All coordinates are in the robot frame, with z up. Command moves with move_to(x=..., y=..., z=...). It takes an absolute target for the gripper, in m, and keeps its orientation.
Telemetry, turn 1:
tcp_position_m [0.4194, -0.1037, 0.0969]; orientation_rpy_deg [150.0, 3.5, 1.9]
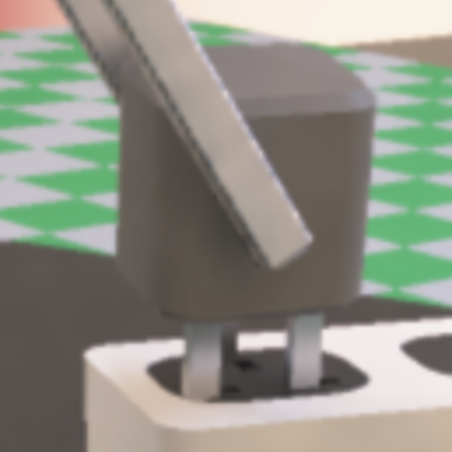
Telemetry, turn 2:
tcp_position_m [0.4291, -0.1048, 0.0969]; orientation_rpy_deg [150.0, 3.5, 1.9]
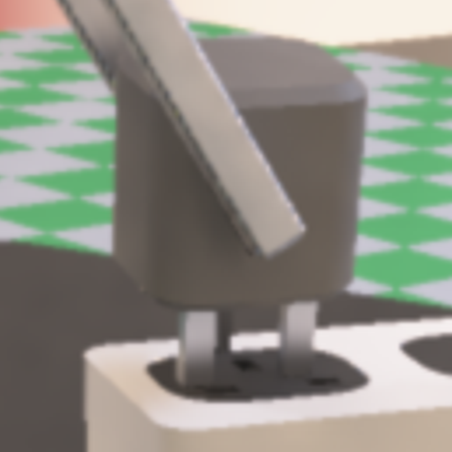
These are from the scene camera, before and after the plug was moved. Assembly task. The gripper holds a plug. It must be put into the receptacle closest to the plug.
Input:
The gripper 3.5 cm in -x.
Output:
move_to(x=0.3941, y=-0.1048, z=0.0969)

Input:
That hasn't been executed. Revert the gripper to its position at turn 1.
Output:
move_to(x=0.4194, y=-0.1037, z=0.0969)
